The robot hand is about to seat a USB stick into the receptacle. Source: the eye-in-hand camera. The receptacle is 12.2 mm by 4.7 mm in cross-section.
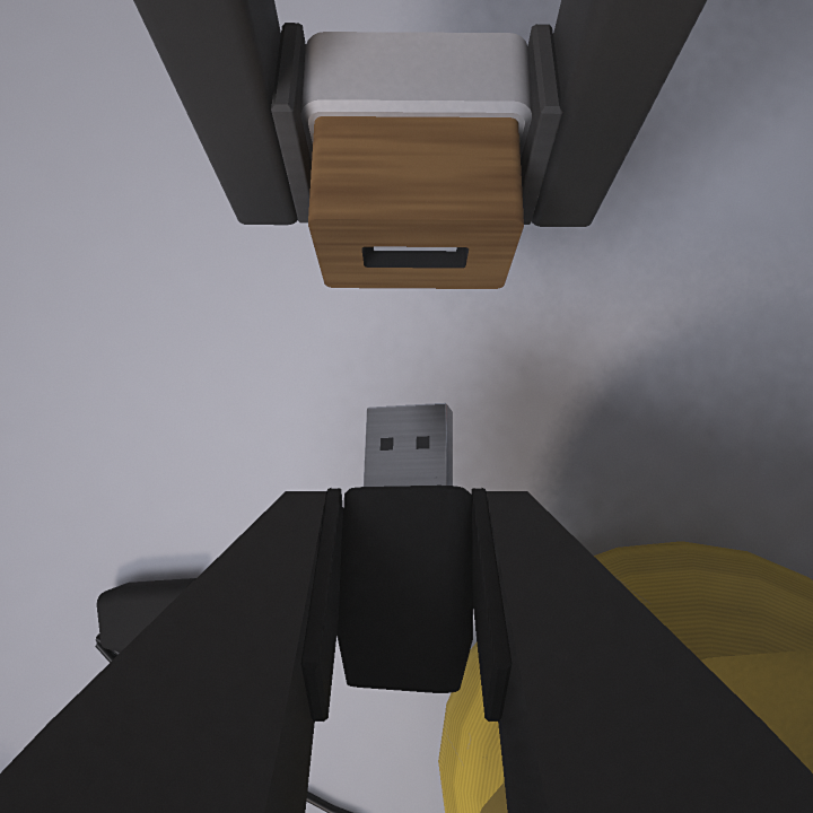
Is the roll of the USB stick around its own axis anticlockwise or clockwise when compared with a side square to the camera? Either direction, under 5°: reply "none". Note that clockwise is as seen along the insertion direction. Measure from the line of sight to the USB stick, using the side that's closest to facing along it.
anticlockwise

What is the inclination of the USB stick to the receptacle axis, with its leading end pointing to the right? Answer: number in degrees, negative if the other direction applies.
0.9

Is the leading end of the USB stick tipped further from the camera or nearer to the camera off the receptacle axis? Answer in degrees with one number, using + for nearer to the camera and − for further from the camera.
-0.7

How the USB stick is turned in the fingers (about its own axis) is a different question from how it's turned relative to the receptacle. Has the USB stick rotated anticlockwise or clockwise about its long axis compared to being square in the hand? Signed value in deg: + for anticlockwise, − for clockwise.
15.7

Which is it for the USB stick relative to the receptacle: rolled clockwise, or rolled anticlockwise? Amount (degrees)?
anticlockwise, 15.7°

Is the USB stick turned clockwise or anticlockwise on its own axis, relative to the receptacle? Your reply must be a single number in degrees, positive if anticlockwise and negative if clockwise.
15.7

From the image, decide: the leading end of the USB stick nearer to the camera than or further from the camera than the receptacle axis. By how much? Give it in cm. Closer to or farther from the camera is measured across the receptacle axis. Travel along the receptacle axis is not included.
further, 2.20 cm
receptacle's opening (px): x=415, y=257
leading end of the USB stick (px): x=409, y=408
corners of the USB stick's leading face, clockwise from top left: x=366, y=406, x=446, y=402, x=453, y=411, x=375, y=415
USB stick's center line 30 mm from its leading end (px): x=404, y=626
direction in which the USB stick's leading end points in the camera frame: [0.02, -0.96, 0.29]
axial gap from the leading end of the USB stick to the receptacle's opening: 1.21 cm
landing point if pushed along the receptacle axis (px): x=410, y=332
